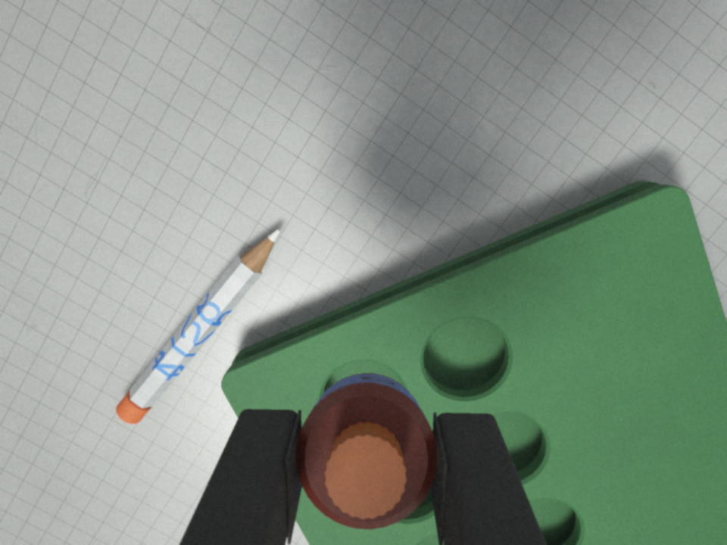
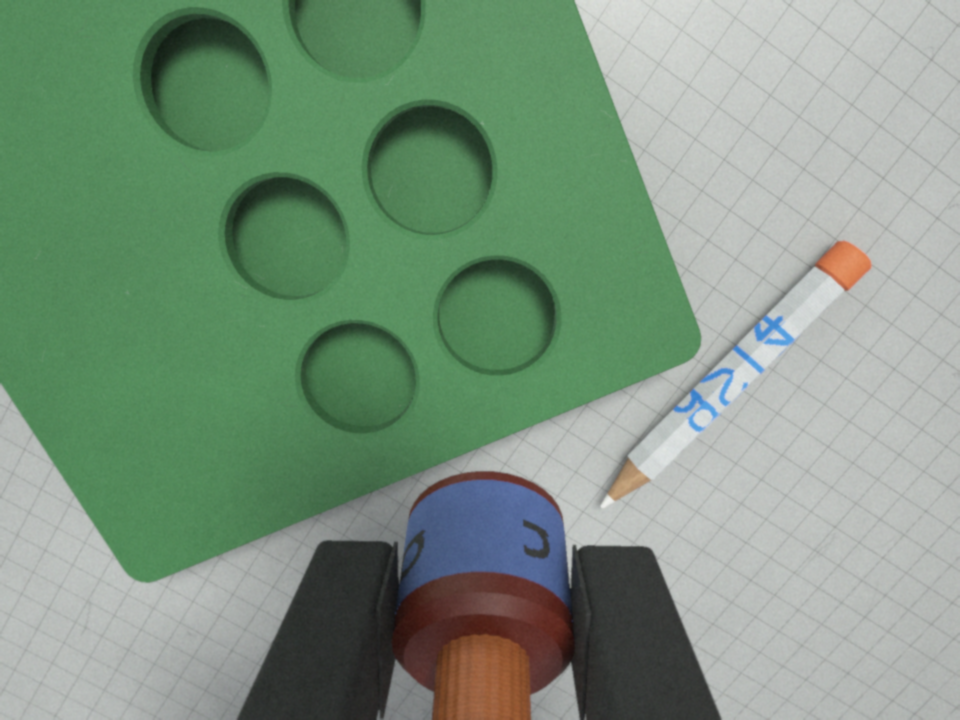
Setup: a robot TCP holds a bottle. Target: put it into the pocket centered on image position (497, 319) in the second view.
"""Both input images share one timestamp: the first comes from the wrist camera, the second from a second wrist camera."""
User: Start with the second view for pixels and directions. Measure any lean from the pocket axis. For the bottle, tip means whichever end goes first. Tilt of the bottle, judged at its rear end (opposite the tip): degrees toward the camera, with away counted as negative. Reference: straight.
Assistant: -20.2°

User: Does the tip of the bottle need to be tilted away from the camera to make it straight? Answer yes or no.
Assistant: yes

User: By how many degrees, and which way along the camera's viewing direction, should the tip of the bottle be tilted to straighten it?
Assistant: 20.2° away from the camera

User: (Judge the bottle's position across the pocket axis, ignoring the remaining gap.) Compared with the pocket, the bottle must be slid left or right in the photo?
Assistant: Right

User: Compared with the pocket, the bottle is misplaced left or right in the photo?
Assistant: Left

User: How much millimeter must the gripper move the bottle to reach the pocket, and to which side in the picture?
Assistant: 1.8 mm to the right

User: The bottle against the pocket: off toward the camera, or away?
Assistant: away
